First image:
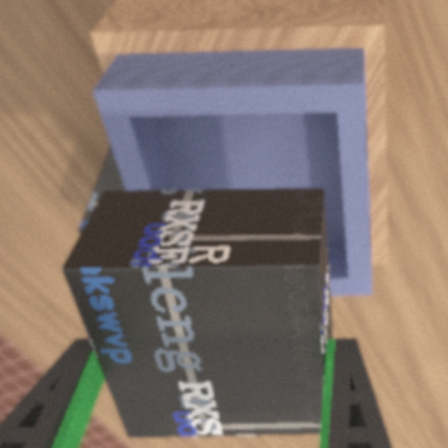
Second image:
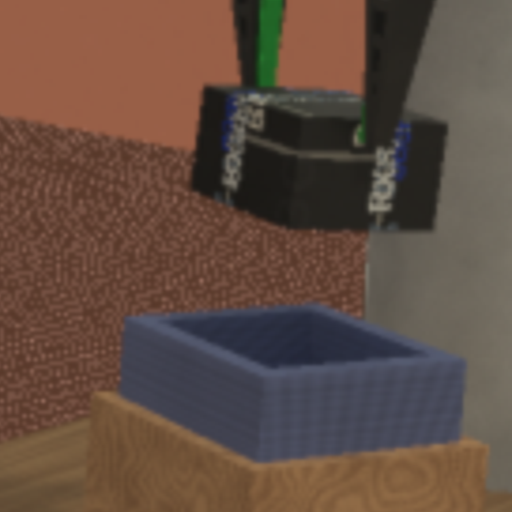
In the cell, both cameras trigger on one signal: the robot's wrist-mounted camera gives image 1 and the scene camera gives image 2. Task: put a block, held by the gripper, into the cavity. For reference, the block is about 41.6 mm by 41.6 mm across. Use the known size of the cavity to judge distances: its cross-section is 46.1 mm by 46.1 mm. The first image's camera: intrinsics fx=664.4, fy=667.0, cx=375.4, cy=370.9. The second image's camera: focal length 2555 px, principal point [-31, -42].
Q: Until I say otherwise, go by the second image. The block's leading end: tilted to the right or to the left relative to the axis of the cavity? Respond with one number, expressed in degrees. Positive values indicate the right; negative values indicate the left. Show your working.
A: Leading end at [309, 211]
20 mm back along its center line: [320, 128]
If it were straight, that would be at [316, 128]
The difference has a component of 4.7 px to the right
At about 4.27 px/mm, that's 4.7 / 4.27 = 1.1 mm
Its rear end leans asin(1.1 / 20) = 3° that way, so its leading end points to the left
Answer: -3
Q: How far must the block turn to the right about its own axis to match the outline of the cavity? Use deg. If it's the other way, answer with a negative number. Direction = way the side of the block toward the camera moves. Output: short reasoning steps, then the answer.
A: Across its leading end, its midline runs from [238, 210] to [378, 212]
Matched to the cavity, that would run from [240, 210] to [377, 212]
So it's rolled about 1° to the left
Answer: +1
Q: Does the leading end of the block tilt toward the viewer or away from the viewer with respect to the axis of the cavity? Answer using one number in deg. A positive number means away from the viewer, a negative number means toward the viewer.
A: -1
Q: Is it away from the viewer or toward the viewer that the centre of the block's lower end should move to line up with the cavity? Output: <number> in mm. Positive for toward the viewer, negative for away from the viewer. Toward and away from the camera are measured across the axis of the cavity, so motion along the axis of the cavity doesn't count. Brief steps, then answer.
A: The second image: leading end at [309, 211], cavity at [292, 337]
The first image: leading end at [231, 277], cavity at [249, 205]
Let g be the gap along the axis, d the offset away from the second image's camera, and s the offset to the right in the second image
s ≈ 1.8 mm
In the second image it looks 29.9 mm out along the axis: 0.97 g + 0.23 d = 29.9
In the first image it looks -0.3 mm across the axis (right is positive): -0.96 d + 0.29 s = -0.3
Solving: g = 30.6 mm, d = 0.9 mm
Answer: +0.9
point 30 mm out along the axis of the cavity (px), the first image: [231, 283]
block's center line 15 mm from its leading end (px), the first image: [221, 323]
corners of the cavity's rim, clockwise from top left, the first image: [128, 117], [337, 112], [348, 278], [178, 281]
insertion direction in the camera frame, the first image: [0.00, -0.73, 0.69]
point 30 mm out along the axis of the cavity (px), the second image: [301, 213]
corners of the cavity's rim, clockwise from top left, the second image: [158, 320], [312, 309], [430, 355], [270, 368]
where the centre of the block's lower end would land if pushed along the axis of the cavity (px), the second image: [300, 337]
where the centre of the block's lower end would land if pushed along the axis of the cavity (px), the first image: [250, 198]
